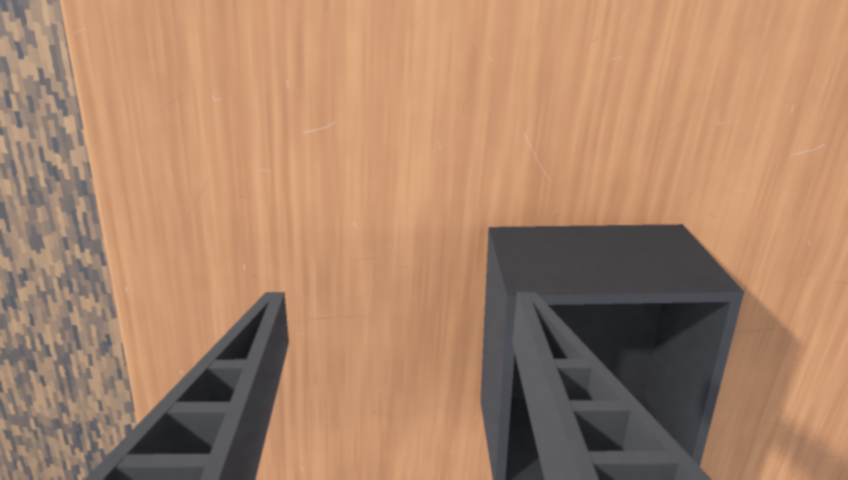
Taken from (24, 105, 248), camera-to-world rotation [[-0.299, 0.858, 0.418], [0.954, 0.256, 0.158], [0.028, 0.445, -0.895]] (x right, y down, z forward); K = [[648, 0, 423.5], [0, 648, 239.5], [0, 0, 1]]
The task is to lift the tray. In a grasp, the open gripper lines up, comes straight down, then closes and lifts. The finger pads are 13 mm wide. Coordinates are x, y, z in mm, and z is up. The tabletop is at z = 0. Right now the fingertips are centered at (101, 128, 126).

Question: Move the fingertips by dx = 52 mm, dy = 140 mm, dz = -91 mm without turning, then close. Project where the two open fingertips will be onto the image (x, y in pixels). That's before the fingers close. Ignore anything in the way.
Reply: (627, 377) and (747, 377)

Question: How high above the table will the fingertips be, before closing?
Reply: 34 mm

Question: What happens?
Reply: It's held firmly, and lifts cleanly.

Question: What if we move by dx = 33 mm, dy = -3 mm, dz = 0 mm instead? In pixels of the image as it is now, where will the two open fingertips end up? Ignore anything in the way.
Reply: (246, 424) and (455, 423)

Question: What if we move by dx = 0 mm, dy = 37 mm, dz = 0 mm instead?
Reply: (443, 355) and (661, 355)

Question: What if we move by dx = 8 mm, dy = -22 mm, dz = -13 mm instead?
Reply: (198, 295) and (411, 296)

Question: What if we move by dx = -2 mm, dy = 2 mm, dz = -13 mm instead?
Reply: (306, 283) and (517, 283)

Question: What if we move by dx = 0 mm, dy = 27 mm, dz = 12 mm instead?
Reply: (404, 377) and (640, 377)

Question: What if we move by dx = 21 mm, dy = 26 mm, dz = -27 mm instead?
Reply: (378, 345) and (559, 345)

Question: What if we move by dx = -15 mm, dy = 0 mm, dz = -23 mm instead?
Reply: (314, 216) and (522, 217)
